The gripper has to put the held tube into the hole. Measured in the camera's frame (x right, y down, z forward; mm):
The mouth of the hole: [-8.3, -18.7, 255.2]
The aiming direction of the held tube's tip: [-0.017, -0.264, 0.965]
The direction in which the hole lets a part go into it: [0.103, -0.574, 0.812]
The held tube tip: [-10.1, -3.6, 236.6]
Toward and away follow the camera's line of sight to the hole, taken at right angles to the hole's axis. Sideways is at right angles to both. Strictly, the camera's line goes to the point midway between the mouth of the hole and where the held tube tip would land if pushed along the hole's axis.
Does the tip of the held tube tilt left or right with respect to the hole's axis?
Left
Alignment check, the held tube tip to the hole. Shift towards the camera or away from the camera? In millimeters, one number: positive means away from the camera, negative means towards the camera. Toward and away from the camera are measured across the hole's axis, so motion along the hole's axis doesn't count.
-1.4
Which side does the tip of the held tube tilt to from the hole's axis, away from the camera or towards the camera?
Away
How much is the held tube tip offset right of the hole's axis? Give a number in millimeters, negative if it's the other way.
1.0
